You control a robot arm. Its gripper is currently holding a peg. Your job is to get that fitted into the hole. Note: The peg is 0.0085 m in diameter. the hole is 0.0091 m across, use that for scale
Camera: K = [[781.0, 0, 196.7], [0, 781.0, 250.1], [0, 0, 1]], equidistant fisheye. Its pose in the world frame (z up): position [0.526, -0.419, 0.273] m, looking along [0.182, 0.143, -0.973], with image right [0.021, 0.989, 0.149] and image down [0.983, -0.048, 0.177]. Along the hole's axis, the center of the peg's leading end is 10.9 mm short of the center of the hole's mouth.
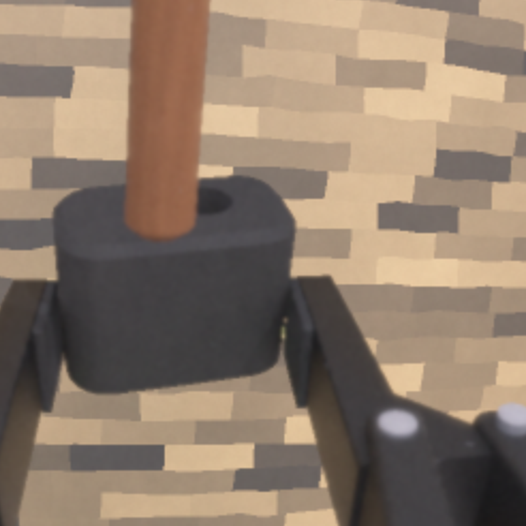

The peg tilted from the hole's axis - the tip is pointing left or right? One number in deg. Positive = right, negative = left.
-1.4
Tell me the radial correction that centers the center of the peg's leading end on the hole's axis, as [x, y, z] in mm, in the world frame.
[-10.1, 10.1, -24.5]
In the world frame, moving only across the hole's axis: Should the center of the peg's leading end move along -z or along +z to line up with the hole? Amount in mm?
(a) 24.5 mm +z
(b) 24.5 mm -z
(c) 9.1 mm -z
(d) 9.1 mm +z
b
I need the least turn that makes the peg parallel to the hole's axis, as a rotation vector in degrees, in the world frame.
[1, 3, 2]
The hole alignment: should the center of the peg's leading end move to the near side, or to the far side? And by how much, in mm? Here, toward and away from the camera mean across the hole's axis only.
27.7 mm to the far side
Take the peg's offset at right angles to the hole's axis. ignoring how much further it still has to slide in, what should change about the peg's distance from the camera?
make it farther
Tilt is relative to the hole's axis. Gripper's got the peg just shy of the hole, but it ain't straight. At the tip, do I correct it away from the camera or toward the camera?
Away
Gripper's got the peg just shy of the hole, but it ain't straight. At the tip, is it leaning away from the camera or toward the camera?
Toward
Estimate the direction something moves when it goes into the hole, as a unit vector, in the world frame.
[0.92, 0.00, -0.38]
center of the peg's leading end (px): x=159, y=231
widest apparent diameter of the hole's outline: 57 px
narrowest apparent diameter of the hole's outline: 27 px
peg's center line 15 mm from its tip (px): x=165, y=115
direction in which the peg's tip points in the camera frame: [-0.06, 0.87, 0.49]
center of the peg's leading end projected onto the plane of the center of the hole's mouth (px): x=158, y=302
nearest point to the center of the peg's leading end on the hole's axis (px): x=207, y=138
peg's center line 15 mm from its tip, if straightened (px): x=161, y=117
